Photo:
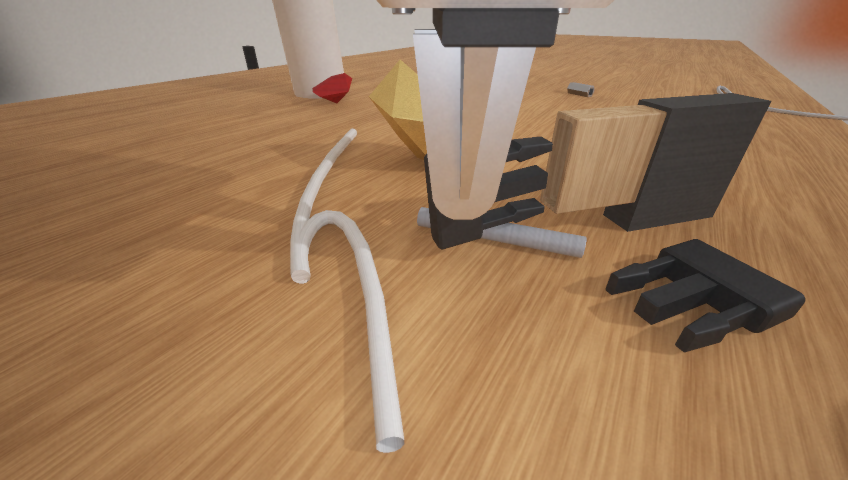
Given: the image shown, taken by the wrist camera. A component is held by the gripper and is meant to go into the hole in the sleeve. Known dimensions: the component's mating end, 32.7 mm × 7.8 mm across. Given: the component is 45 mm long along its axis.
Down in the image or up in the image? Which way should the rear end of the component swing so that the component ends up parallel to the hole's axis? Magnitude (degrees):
Up, 7 degrees
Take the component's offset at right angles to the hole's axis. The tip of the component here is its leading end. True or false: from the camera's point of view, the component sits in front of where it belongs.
True
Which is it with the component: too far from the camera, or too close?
Too close to the camera, 1.1 mm.
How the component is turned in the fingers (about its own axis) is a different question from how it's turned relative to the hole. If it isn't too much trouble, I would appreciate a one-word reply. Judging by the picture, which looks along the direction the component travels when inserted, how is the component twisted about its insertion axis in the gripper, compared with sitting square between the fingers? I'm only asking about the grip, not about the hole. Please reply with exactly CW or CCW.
CW
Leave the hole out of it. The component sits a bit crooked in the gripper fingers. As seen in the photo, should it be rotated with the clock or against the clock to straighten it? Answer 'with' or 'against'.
against
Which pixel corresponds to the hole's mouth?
(556, 164)
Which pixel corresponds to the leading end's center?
(542, 176)
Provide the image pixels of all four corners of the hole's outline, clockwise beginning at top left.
(559, 117), (573, 123), (554, 208), (542, 198)
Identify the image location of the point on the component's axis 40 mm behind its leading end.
(445, 201)
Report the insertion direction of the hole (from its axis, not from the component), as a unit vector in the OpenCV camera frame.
[0.96, -0.15, 0.23]
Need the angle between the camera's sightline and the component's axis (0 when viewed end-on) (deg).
58 degrees
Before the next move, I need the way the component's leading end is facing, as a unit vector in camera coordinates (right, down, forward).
[0.94, -0.27, 0.21]
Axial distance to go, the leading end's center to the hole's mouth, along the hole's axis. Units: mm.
7.4 mm
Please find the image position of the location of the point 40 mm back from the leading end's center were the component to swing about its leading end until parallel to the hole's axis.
(443, 188)
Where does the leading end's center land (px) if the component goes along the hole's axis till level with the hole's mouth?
(558, 174)
